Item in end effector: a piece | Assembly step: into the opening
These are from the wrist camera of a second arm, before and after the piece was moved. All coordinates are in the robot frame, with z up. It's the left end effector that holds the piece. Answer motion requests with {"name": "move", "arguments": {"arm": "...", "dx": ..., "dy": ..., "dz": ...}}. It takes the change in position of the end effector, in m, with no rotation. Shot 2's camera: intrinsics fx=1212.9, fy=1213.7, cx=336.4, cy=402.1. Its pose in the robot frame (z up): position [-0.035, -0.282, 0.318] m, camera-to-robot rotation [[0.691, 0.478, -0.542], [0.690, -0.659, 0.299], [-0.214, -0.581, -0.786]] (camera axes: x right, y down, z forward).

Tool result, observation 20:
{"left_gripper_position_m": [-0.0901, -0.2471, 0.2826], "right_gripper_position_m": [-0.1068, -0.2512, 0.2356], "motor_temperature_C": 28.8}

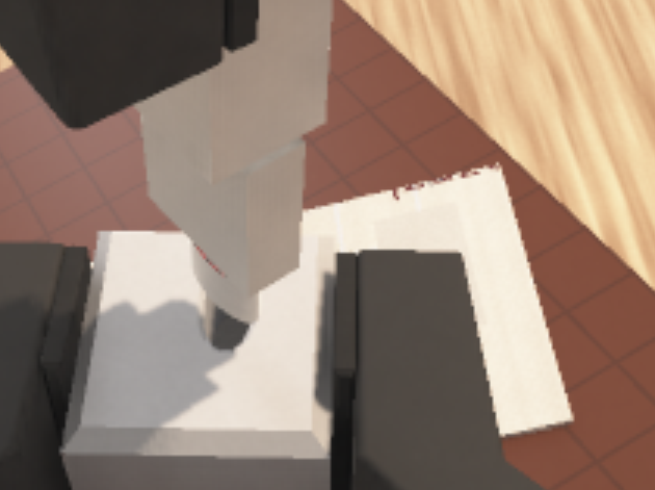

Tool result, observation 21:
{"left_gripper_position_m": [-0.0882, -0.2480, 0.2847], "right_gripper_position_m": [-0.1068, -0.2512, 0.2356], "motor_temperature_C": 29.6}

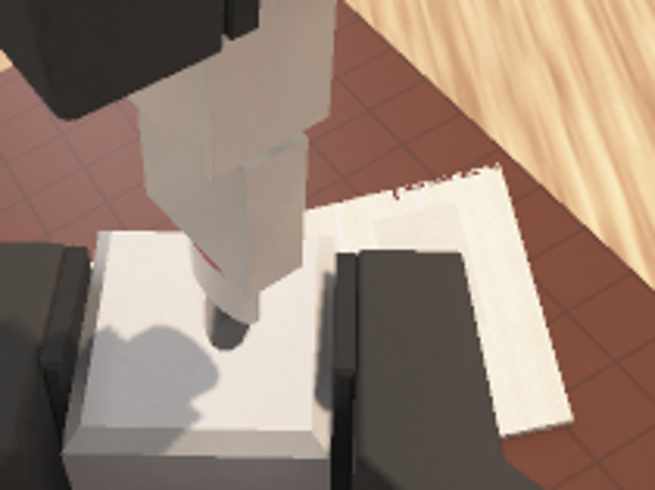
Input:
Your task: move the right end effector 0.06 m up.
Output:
{"name": "move", "arguments": {"arm": "right", "dx": 0.0000, "dy": 0.0000, "dz": 0.0600}}
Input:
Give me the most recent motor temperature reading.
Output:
29.6 C
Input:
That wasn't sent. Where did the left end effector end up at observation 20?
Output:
[-0.0901, -0.2471, 0.2826]
